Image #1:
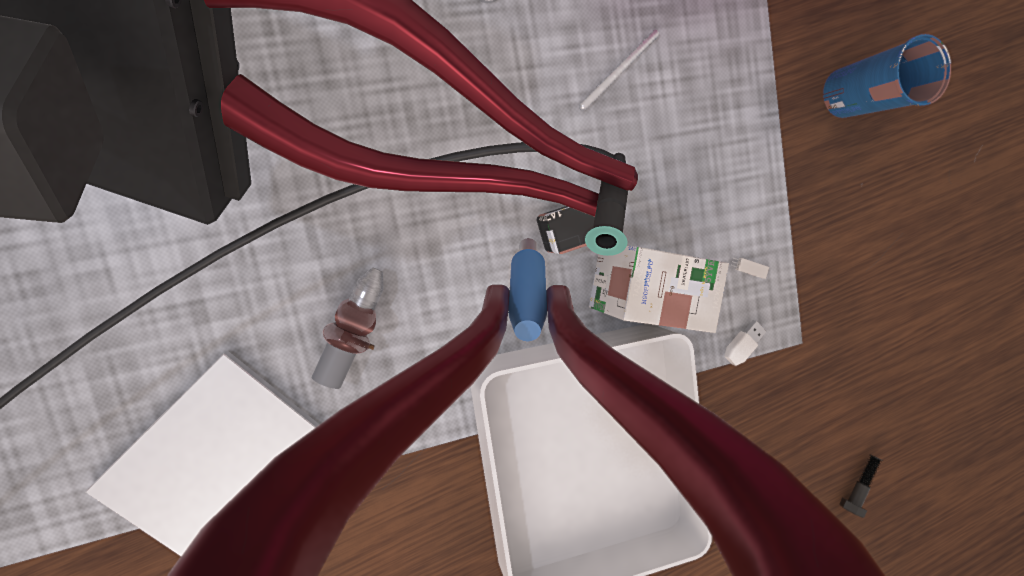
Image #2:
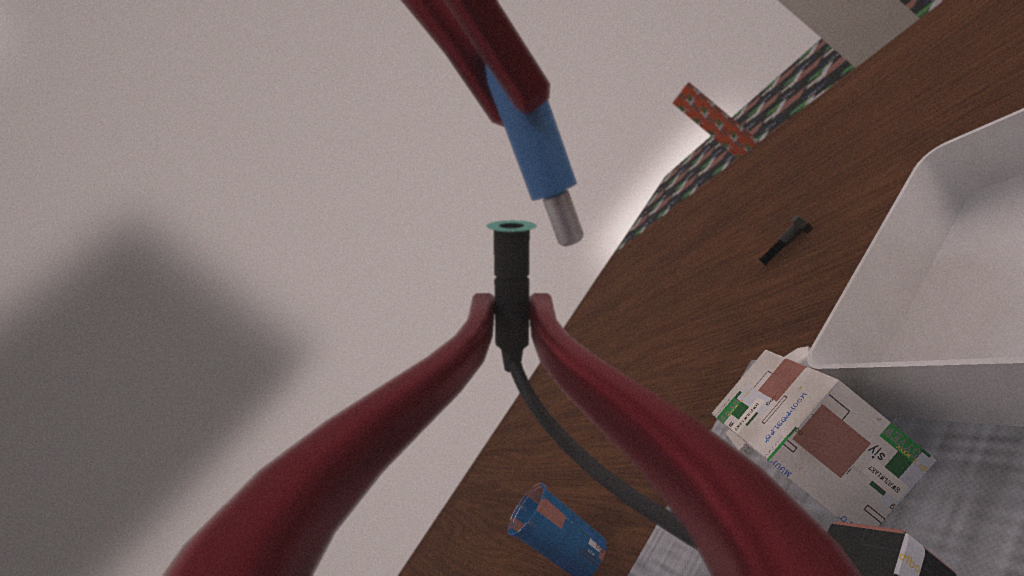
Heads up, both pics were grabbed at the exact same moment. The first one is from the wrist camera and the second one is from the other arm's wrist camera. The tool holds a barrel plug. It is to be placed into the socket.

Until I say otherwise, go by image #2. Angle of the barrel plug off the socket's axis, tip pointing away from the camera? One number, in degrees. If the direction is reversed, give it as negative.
-3
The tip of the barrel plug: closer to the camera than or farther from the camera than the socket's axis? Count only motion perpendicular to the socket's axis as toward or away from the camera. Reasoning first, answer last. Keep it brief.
Image #2: tip at (572, 242), socket at (511, 225)
Image #1: tip at (528, 244), socket at (606, 241)
Let g be the gap along the axis, d the offset away from image #2's camera, and s the offset to the right in image #2
s ≈ 13.4 mm
In image #2 it looks -3.5 mm out along the axis: 0.98 g + 0.22 d - 0.01 s = -3.5
In image #1 it looks -22.6 mm across the axis (right is positive): 0.92 d - 0.38 s = -22.6
Solving: g = 0.8 mm, d = -19.0 mm
=> Closer
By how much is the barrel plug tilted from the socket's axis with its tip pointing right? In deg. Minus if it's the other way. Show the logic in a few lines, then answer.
Tip at (572, 242)
20 mm back along its center line: (538, 148)
If it were straight, that would be at (575, 141)
The difference has a component of 36.9 px left
At about 5.18 px/mm, that's 36.9 / 5.18 = 7.1 mm
Its tail end leans asin(7.1 / 20) = 21° that way, so its tip points right
=> +21
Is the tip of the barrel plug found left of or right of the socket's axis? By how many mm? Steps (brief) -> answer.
Tip at (572, 242), socket at (511, 225)
Gap along the axis ≈ 0.8 mm
Pushed straight in, it lands at (572, 246)
Its miss has a component of 60.7 px right
Scale that way ≈ 4.52 px/mm
Offset = 60.7 / 4.52 = 13.4 mm
=> Right, 13.4 mm
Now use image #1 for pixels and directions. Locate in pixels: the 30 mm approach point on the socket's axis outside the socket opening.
(592, 326)
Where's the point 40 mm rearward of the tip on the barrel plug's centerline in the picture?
(527, 326)
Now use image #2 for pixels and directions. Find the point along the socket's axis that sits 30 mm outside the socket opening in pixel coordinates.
(510, 92)
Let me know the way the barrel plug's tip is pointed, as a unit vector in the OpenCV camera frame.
[0.36, 0.90, 0.24]
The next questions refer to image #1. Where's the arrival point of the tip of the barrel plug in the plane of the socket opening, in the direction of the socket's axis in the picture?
(528, 242)
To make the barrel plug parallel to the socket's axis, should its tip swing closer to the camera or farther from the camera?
Closer
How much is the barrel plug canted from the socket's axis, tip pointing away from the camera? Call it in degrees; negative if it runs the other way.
+19
